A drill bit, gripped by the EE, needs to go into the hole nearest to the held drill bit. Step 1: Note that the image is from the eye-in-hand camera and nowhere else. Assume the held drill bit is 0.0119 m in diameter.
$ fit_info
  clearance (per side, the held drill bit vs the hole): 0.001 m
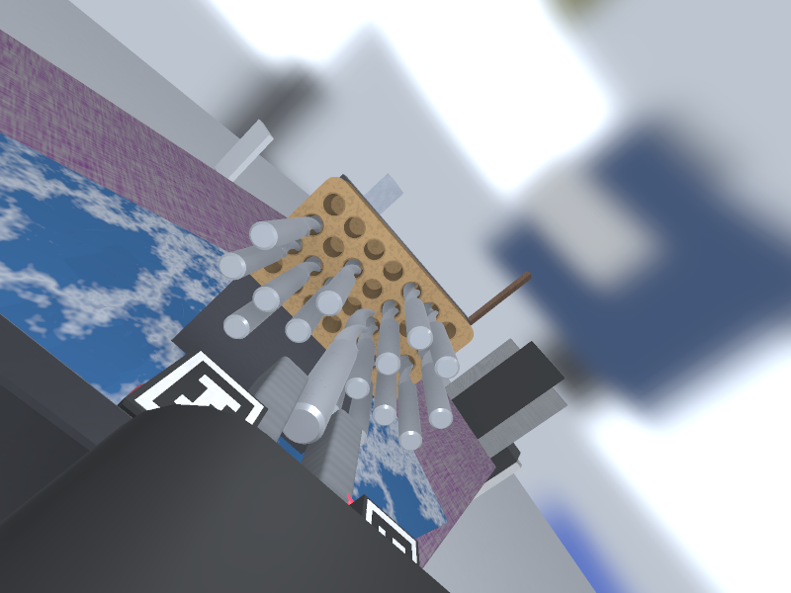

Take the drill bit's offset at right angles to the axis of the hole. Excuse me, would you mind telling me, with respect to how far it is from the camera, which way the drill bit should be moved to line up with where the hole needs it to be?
Nearer the camera
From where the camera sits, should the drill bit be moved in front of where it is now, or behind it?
in front
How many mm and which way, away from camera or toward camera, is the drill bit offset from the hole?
4.4 mm away from the camera.
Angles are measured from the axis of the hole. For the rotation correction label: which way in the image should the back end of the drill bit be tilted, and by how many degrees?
Right, 4°
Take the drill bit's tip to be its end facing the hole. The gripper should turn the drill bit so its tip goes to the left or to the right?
So the tip goes to the left.
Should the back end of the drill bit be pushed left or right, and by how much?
Right, 4°
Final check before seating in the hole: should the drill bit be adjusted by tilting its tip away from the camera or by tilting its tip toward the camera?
It should be adjusted by tilting its tip 3° toward the camera.
